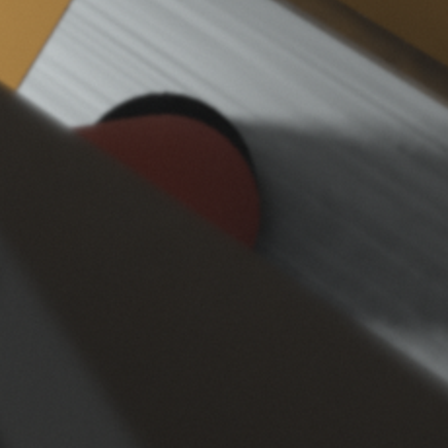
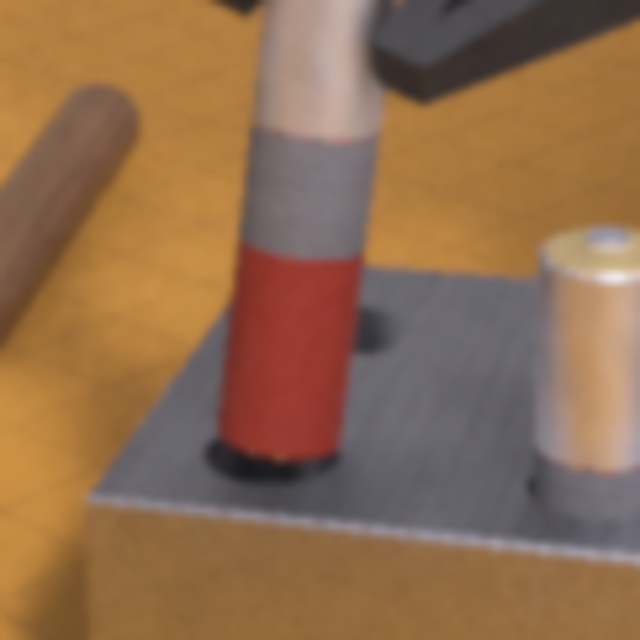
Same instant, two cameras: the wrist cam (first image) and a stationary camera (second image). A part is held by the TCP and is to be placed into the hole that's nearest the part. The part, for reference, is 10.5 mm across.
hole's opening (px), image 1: (158, 192)
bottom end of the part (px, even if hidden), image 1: (169, 207)
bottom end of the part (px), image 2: (277, 438)
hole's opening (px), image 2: (271, 454)
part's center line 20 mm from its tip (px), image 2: (305, 210)
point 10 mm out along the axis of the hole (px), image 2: (270, 344)
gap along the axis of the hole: 1 mm
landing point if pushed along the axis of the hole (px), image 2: (277, 447)
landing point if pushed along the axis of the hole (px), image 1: (175, 208)
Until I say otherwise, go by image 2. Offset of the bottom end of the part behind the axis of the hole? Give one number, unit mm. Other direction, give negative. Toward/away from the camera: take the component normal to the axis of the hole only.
+1
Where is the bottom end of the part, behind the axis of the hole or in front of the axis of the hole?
behind
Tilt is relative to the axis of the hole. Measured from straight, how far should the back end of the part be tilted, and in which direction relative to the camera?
4°, toward the camera
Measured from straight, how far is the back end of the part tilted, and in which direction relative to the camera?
4°, away from the camera
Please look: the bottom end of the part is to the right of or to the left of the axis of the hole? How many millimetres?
right, 1 mm
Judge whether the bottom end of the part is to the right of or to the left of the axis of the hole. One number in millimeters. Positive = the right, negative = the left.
+1
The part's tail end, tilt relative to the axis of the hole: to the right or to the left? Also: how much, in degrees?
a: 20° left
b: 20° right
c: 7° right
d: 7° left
c
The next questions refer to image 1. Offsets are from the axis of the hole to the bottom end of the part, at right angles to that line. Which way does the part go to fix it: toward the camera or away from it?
Away from the camera, 1 mm.
